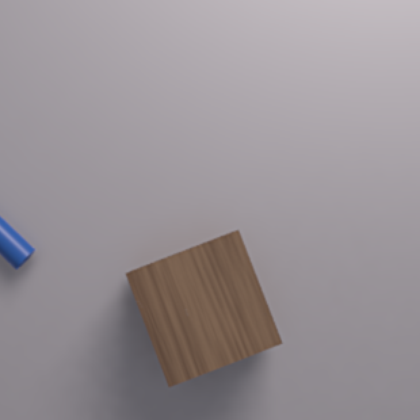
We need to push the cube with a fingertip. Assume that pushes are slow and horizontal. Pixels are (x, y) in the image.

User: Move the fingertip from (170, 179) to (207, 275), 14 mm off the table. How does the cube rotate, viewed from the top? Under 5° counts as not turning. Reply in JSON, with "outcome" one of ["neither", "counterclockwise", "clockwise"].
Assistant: {"outcome": "clockwise"}
